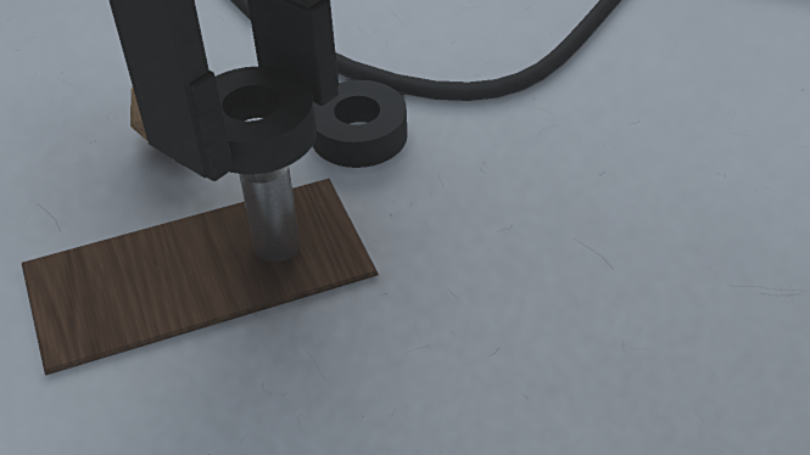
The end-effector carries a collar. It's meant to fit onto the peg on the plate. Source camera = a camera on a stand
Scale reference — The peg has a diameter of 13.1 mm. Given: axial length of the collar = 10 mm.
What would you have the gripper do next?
It's lined up and straight, so guide it straight on.
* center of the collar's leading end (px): (257, 135)
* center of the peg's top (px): (263, 166)
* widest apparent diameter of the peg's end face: 51 px
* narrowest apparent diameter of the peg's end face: 33 px
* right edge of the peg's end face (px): (288, 162)
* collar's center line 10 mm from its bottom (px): (251, 103)
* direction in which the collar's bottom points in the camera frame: [0.01, 0.66, 0.75]
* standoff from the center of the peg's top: 10.2 mm
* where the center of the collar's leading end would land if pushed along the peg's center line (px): (262, 166)
